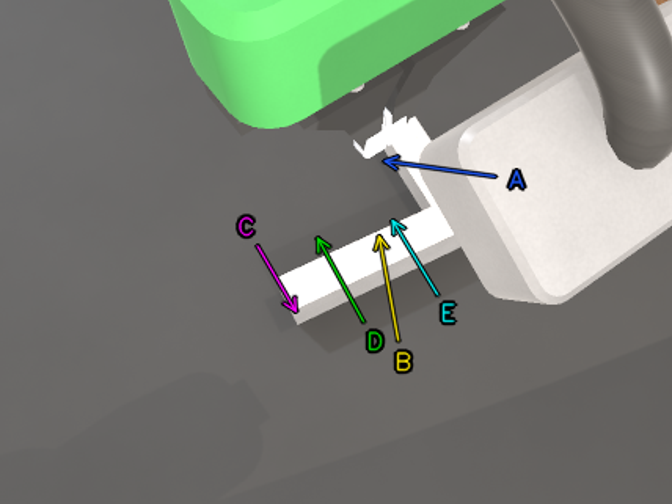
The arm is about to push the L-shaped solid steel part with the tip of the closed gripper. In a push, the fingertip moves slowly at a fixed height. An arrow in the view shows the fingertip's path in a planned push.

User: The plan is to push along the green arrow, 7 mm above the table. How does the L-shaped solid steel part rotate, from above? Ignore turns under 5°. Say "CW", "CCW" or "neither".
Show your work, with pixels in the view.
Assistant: The push goes from [363, 321] to [317, 238].
In the view, it goes mostly up.
The center of mass is at [396, 225].
The push's line passes left of the center of mass.
Pushing up, left of the center of mass, turns it clockwise.
Answer: CW
